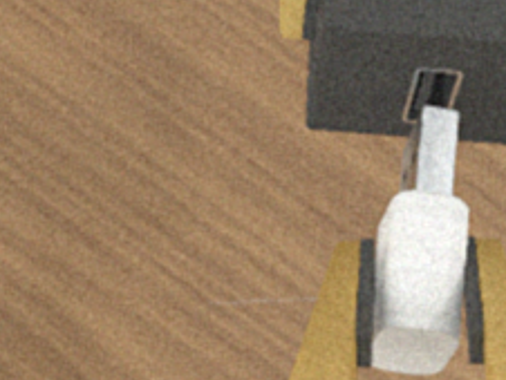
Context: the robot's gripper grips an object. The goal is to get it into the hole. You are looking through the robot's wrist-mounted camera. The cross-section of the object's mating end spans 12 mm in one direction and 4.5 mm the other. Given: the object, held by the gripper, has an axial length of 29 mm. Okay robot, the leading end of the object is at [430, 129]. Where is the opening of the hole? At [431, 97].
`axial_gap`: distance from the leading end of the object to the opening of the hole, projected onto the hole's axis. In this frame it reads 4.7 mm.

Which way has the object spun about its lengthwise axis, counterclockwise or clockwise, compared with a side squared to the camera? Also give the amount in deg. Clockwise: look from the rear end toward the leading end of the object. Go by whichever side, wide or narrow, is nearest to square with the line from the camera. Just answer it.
10.2° clockwise

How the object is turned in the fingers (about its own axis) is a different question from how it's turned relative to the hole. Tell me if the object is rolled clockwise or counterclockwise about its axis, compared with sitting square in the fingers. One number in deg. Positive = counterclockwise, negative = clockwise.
-12.8

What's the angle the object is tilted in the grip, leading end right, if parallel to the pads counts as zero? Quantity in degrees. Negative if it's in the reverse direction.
5.7

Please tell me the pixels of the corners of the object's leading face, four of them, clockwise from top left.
[423, 103], [459, 110], [437, 154], [403, 148]

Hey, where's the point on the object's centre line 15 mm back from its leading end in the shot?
[421, 239]

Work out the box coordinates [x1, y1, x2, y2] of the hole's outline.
[404, 69, 459, 122]

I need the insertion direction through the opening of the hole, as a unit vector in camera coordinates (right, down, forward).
[0.00, -0.86, 0.51]

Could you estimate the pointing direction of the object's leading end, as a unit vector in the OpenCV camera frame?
[0.07, -0.86, 0.50]

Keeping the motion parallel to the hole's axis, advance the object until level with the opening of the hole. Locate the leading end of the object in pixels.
[430, 97]

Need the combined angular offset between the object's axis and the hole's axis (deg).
4.4
